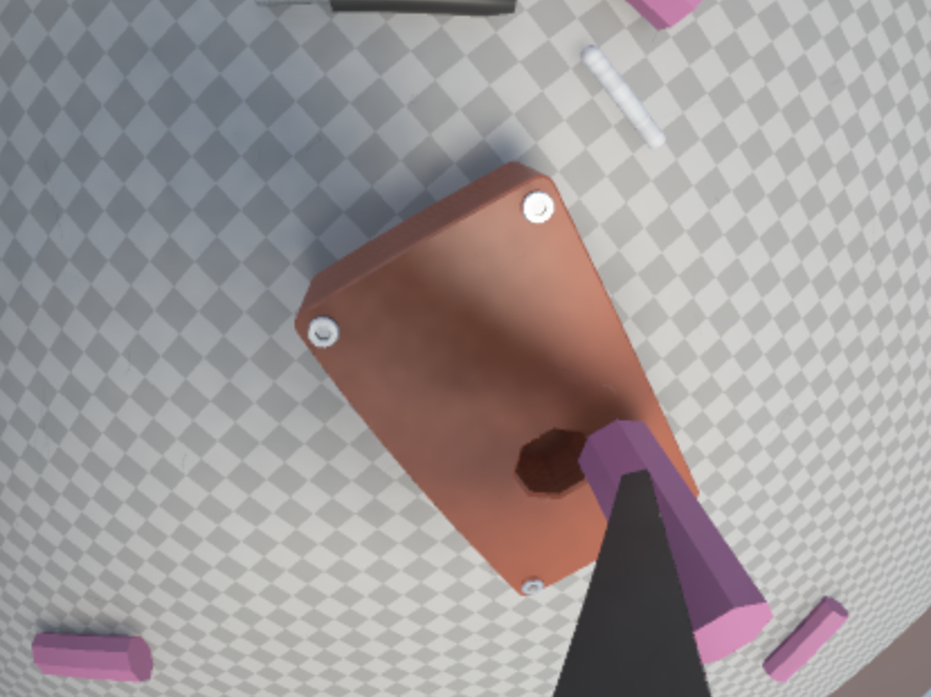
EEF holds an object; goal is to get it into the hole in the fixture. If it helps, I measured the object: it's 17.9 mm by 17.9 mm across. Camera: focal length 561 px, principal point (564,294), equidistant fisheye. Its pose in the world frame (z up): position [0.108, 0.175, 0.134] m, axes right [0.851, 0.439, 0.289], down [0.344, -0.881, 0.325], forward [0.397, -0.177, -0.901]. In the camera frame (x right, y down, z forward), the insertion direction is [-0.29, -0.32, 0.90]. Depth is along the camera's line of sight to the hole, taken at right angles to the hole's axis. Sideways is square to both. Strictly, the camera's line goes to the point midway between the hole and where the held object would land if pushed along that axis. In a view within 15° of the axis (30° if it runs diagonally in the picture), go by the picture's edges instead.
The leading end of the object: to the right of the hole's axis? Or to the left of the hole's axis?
right
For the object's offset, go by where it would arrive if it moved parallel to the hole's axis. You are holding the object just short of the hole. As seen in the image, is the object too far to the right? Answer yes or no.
Yes
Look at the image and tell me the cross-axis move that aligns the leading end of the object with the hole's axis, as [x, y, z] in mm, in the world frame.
[-8.7, -11.3, 0.0]
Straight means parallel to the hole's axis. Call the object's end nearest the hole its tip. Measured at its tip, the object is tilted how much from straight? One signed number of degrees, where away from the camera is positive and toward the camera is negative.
-4°
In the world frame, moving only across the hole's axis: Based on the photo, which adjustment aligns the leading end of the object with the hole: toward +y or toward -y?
-y
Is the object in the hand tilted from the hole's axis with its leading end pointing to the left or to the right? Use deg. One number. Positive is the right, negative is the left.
+2
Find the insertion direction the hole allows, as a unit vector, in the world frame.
[0.00, 0.00, -1.00]
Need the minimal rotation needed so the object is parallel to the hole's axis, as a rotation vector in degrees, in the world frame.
[-4, -2, 0]
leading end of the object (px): (617,451)
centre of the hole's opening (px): (557,465)
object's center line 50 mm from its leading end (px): (715,618)
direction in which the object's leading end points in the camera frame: [-0.28, -0.40, 0.87]
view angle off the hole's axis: 40°
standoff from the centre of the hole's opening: 7 mm
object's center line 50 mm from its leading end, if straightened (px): (721,605)
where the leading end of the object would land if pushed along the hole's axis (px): (607,436)
